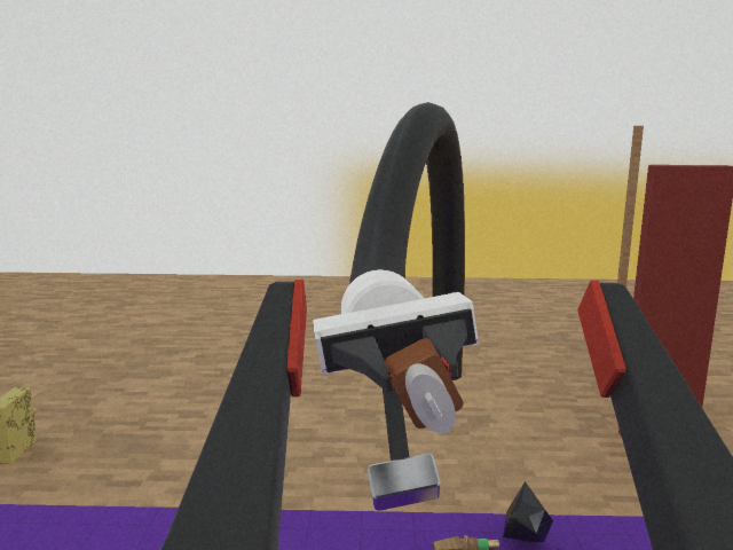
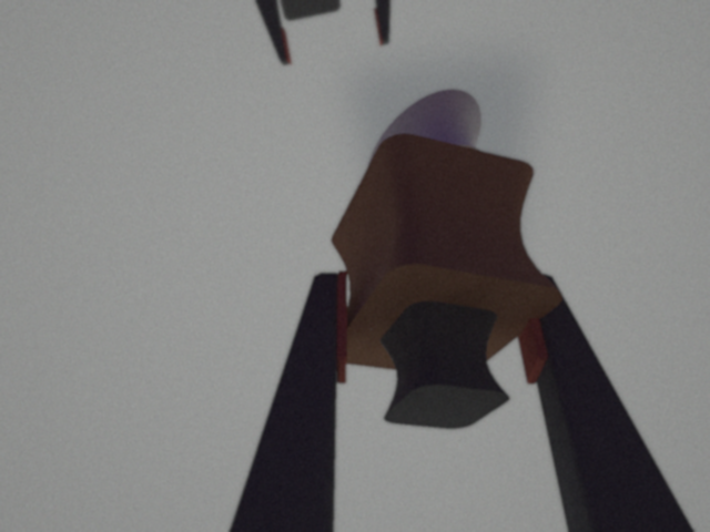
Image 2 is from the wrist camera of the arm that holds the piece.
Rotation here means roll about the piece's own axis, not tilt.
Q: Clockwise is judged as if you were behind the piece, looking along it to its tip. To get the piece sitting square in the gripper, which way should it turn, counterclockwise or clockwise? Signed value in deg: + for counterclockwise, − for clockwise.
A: 18
